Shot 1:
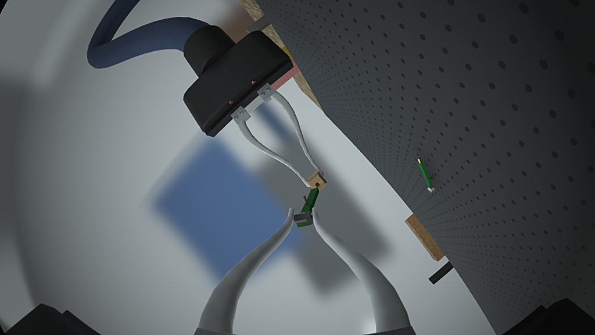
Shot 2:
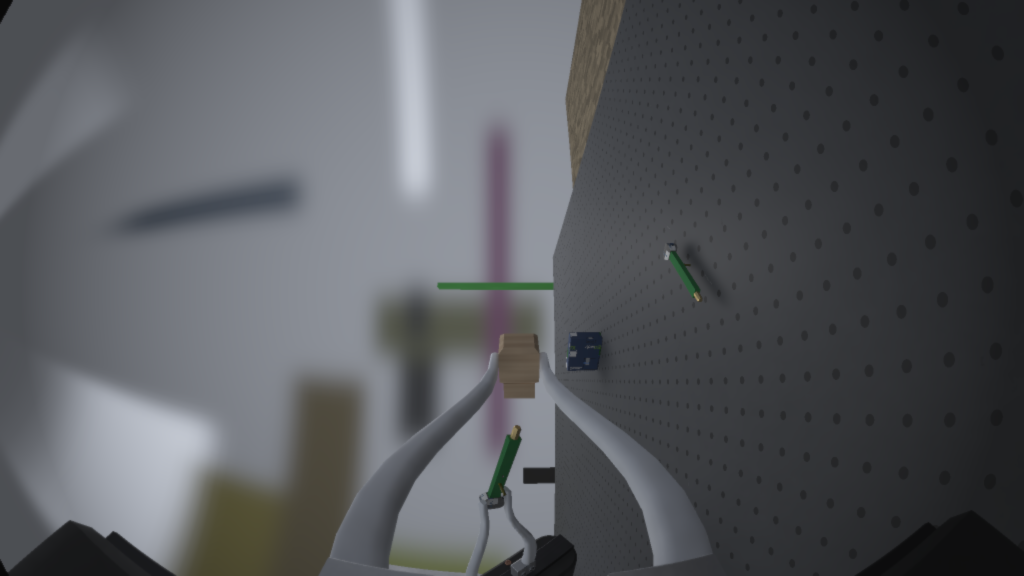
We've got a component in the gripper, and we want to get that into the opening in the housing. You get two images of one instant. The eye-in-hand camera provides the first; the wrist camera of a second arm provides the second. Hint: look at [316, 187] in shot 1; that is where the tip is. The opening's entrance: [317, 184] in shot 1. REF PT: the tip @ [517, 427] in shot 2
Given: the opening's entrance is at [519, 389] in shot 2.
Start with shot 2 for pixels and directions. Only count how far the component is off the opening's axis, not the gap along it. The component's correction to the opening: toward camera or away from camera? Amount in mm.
Away from camera, 2.8 mm.
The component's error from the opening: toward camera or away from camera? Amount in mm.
Toward camera, 2.8 mm.
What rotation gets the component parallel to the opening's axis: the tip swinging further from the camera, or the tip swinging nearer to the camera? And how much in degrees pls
nearer, 1 degree
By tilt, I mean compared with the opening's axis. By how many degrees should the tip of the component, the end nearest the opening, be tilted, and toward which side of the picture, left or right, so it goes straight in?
15° to the left
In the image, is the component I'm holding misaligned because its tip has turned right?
Yes
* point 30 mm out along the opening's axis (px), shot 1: [320, 192]
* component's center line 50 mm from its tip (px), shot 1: [305, 214]
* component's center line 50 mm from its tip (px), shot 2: [494, 493]
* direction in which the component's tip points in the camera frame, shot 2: [0.25, -0.91, -0.32]
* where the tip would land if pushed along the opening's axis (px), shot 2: [517, 393]
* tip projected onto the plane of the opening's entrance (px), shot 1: [315, 183]
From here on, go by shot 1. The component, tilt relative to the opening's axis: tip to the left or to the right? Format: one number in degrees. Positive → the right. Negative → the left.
12
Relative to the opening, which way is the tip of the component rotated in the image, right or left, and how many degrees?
Right, 12 degrees
